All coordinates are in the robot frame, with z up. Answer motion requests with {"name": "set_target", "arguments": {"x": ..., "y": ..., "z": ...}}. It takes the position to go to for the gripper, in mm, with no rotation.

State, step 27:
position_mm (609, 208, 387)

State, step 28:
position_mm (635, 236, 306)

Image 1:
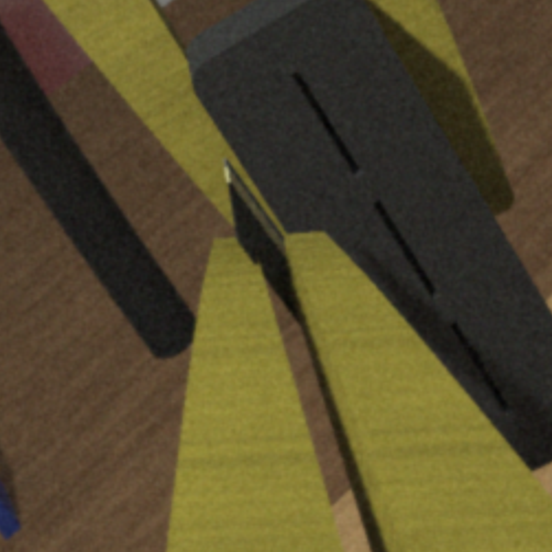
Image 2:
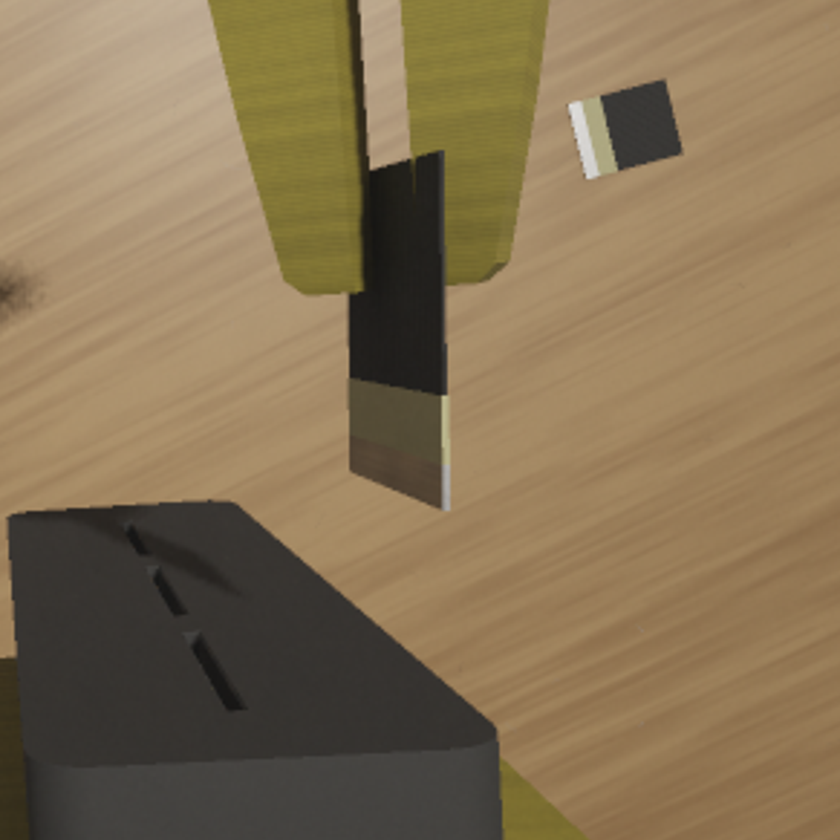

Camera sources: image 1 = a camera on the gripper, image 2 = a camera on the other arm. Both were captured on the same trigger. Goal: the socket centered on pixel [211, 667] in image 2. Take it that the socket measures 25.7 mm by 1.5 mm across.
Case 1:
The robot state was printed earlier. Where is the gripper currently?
(635, 236, 306)

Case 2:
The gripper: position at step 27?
(609, 208, 387)

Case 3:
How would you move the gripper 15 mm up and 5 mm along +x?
{"name": "set_target", "arguments": {"x": 640, "y": 236, "z": 321}}
